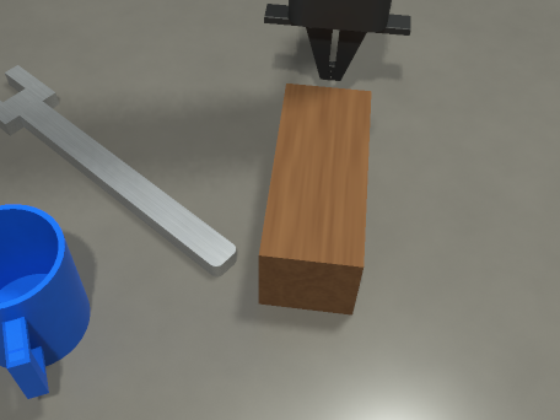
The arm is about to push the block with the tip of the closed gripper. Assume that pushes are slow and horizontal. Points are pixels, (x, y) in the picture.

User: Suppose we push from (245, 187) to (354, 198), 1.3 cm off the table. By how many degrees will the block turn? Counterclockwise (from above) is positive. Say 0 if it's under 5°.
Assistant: -38
